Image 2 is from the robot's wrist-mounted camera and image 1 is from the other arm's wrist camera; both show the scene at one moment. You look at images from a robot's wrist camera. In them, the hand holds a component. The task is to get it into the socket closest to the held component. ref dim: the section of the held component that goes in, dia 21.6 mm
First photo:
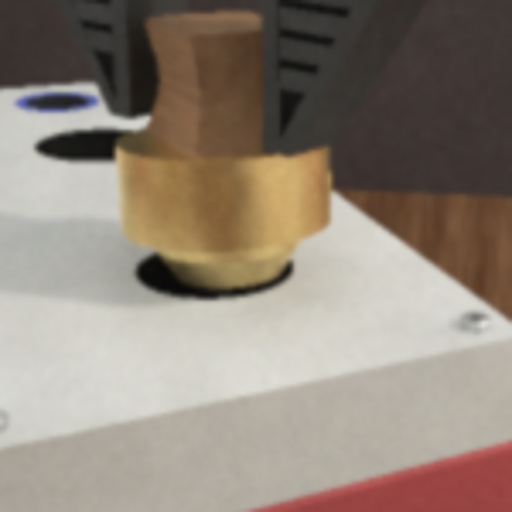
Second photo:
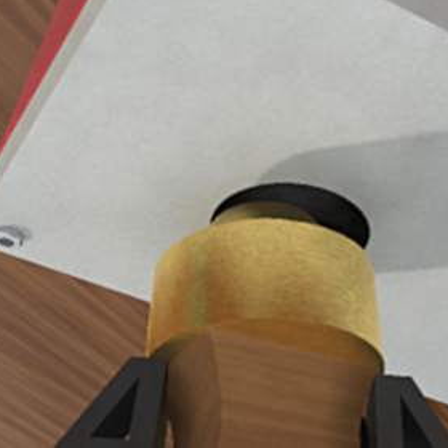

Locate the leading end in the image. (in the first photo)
(230, 271)
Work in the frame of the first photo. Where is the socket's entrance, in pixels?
(215, 268)
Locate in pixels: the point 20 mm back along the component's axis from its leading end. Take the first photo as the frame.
(224, 144)
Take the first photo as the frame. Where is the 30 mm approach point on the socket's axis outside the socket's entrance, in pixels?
(213, 81)
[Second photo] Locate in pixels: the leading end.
(263, 231)
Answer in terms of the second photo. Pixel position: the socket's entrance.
(289, 231)
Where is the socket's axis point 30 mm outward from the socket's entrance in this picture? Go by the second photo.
(278, 443)
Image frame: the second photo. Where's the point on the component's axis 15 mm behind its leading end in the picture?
(264, 329)
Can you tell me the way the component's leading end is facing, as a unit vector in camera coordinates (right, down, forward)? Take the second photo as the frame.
[-0.02, -0.69, 0.73]
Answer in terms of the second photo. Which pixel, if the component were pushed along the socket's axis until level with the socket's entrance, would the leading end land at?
(264, 226)
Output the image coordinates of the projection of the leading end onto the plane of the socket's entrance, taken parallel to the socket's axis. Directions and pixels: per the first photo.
(230, 276)
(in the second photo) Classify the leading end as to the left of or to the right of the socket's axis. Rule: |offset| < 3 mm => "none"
Left
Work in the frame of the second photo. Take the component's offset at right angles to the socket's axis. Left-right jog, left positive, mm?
-3.9 mm
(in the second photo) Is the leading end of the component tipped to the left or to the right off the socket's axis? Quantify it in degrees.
4.5° left
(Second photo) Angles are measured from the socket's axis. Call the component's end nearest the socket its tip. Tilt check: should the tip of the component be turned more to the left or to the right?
right
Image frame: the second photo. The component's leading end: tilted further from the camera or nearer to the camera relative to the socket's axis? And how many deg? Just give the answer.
2.0° nearer
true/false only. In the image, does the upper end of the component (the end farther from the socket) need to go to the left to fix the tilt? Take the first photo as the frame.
false
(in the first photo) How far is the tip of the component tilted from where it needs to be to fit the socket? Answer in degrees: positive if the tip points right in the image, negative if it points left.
+1.9°
